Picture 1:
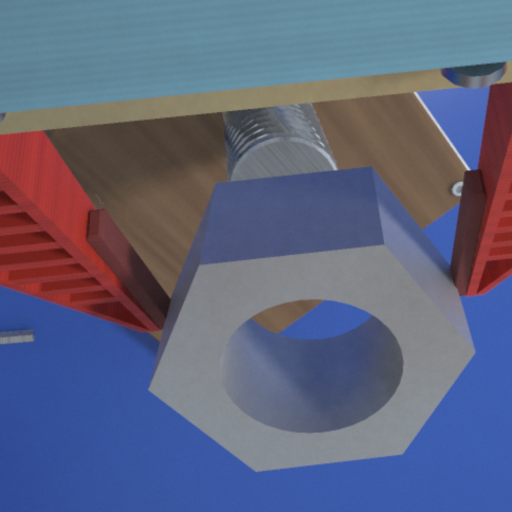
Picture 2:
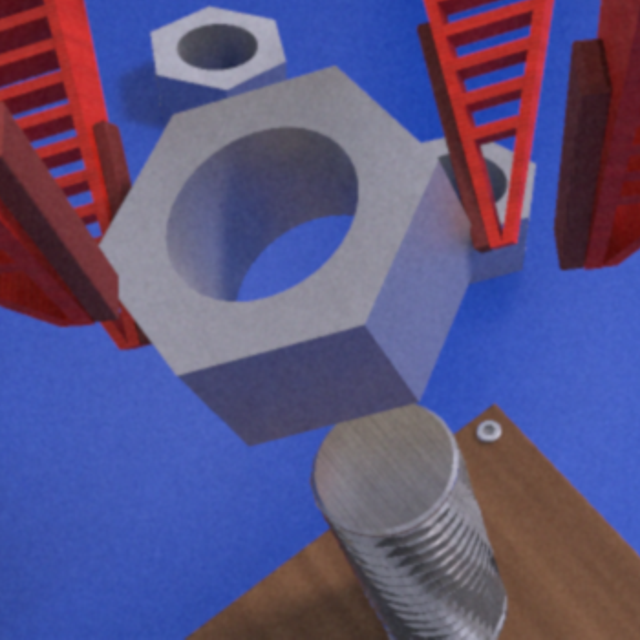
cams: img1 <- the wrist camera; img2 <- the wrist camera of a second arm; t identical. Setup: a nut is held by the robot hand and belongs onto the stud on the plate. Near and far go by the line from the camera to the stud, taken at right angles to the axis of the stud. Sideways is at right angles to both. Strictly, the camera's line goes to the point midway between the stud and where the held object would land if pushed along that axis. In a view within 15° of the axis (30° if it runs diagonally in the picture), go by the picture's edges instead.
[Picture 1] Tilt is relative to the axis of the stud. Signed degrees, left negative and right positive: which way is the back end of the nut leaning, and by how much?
-8°

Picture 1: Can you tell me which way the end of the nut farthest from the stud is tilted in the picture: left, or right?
Left

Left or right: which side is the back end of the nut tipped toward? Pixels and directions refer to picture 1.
Left

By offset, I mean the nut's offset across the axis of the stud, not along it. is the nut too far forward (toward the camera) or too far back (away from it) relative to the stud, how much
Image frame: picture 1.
too far forward, 3 mm

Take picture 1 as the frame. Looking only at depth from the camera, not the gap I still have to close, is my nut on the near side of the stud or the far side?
It's on the near side.

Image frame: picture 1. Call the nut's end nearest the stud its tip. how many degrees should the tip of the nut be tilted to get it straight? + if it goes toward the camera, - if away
-3°

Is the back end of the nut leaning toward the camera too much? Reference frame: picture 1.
No

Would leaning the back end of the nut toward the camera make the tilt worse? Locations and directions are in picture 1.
No
